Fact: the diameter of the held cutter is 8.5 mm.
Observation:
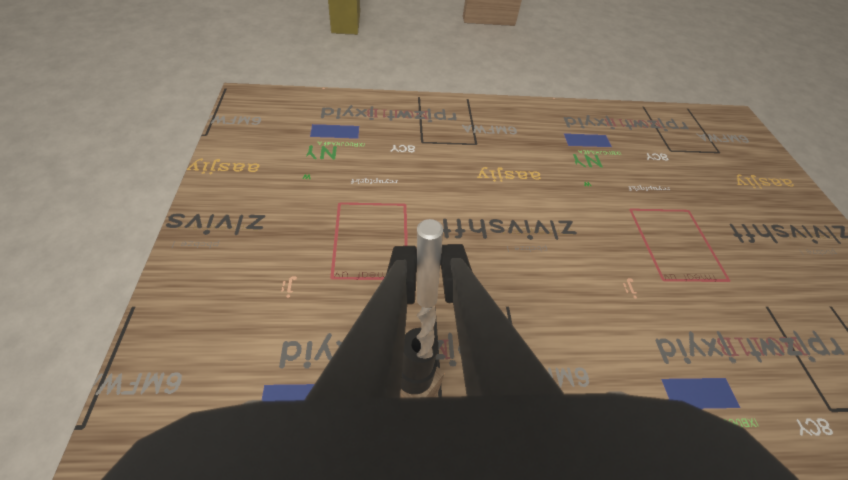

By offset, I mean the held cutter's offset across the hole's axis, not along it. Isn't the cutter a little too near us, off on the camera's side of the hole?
Yes

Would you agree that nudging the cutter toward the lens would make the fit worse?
Yes

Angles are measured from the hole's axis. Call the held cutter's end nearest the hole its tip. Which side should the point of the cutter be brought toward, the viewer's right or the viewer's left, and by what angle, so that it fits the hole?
The viewer's left, 4°

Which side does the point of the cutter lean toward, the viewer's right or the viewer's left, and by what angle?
The viewer's right, 4°

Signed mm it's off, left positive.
-3.3 mm

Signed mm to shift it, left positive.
3.3 mm

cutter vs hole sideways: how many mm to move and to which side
3.3 mm, left
